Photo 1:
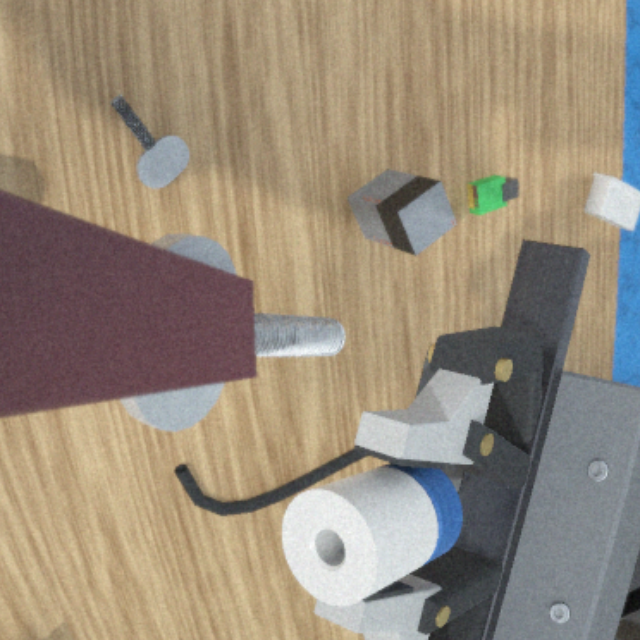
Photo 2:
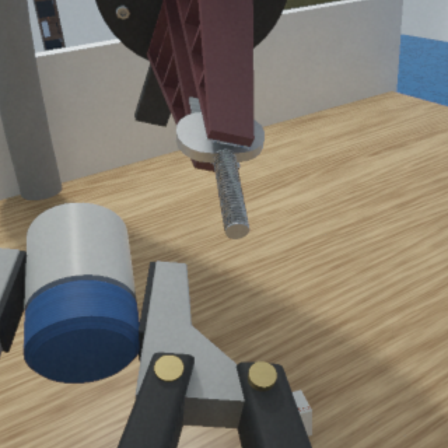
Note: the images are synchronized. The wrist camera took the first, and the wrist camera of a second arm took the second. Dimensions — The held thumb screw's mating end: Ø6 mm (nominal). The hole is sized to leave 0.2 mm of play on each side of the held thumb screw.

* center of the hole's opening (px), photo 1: (327, 548)
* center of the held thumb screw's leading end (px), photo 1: (330, 337)
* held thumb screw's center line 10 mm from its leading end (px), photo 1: (290, 335)
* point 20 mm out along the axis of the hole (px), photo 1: (240, 585)
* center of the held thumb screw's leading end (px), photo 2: (237, 231)
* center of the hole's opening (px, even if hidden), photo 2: (78, 238)
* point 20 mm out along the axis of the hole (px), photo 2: (75, 175)
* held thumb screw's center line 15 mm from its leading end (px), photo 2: (229, 184)
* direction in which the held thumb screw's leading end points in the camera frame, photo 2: [0.14, 0.76, -0.64]
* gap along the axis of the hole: 0 mm
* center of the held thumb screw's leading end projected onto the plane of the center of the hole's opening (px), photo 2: (237, 233)
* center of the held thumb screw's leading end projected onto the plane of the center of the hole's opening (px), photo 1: (332, 336)
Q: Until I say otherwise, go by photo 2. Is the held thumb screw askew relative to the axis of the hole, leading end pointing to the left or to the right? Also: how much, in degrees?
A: left, 5°
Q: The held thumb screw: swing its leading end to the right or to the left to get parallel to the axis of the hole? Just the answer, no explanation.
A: right
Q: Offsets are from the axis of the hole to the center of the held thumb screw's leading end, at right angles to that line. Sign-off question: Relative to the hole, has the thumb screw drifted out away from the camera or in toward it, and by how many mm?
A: Out away from the camera, 8 mm
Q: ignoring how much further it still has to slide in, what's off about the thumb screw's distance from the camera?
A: it's too far
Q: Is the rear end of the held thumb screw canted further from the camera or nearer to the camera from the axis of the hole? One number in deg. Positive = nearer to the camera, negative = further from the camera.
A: 3
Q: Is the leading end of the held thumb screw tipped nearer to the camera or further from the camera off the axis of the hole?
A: further
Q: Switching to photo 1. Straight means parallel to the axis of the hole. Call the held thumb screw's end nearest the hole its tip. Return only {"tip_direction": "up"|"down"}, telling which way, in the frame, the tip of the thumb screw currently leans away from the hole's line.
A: {"tip_direction": "down"}
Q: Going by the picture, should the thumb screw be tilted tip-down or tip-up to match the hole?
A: tip-up
